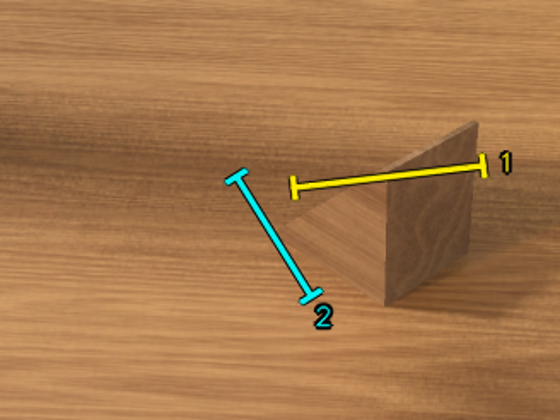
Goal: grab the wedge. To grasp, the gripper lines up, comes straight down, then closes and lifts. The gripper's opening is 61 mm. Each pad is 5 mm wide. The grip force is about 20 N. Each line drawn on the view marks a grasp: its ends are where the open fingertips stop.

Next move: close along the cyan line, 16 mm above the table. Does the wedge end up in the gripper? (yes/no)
no
